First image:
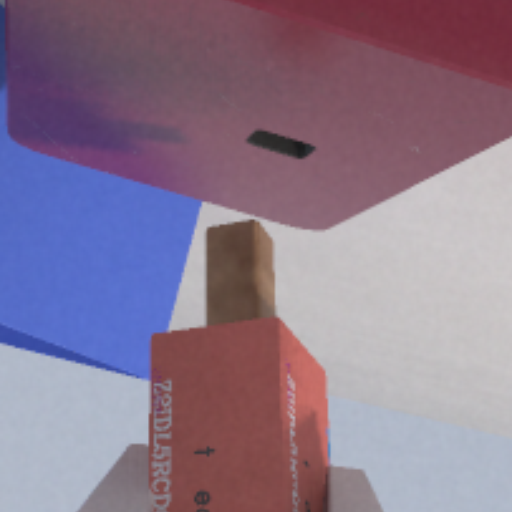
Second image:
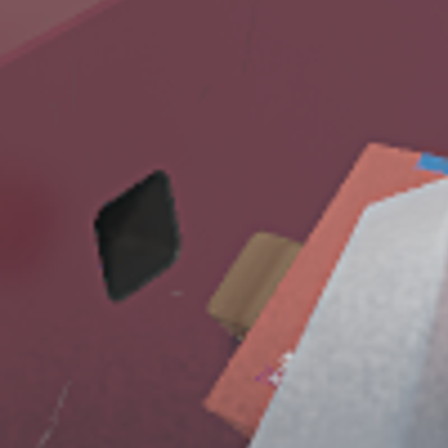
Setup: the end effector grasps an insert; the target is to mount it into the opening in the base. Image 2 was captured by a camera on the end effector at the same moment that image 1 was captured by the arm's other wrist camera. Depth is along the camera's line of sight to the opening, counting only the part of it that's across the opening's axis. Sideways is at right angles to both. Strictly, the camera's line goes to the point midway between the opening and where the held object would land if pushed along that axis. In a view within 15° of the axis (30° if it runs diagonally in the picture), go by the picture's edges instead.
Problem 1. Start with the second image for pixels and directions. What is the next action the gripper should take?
Swing the insert's tail end 21° away from the camera, pivoting on its tip. Twist it 33° clockwise, as seen from its tail end. Shift the insert 0.002 m up in the image and 0.001 m toward the camera. Then slide it straight in.
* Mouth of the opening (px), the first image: (280, 144)
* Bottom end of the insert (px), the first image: (239, 234)
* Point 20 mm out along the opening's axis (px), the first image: (242, 291)
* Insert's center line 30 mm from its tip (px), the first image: (244, 465)
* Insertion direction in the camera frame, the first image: [0.25, -0.95, 0.18]
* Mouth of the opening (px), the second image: (138, 235)
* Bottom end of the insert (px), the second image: (263, 294)
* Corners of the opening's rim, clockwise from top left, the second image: (94, 214), (165, 168), (181, 256), (111, 305)
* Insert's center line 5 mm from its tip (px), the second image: (292, 304)
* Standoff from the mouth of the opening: 0.013 m
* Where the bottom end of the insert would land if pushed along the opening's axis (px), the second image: (143, 261)
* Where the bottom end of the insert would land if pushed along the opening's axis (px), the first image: (263, 139)

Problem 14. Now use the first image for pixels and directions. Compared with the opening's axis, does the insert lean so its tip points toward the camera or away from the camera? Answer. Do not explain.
Away

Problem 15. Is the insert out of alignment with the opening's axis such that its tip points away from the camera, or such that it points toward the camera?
Away
